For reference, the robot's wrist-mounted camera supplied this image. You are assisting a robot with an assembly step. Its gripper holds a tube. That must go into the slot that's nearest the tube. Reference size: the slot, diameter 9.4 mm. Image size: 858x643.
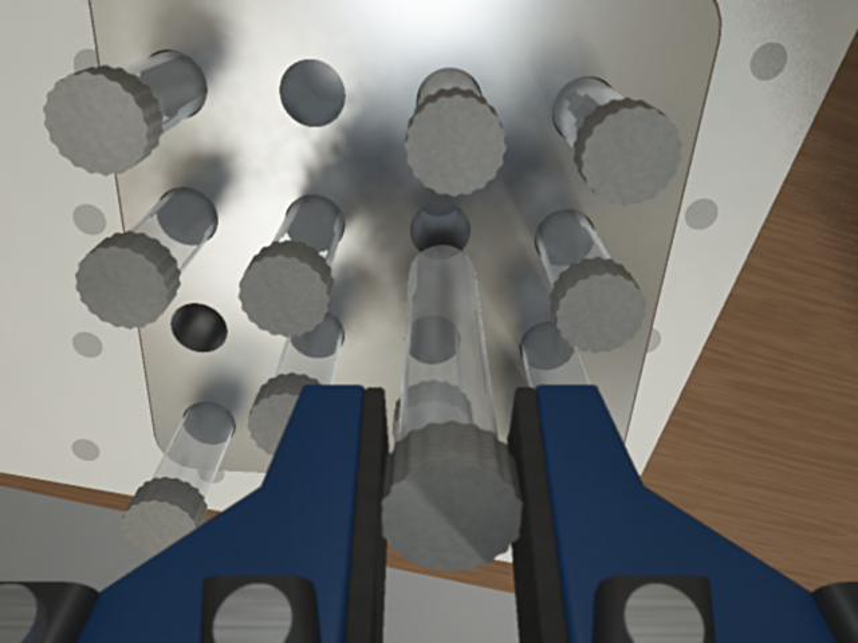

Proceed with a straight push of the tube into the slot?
Yes. It's lined up and straight, so push it straight in.
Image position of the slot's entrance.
(440, 231)
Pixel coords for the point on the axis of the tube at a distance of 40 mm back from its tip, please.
(449, 464)
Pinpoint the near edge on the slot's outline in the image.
(439, 202)
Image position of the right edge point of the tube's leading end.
(471, 271)
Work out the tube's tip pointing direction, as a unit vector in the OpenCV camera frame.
[0.00, -0.46, 0.89]
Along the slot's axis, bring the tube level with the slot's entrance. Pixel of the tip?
(440, 231)
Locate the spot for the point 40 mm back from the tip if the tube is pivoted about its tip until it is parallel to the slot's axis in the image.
(449, 464)
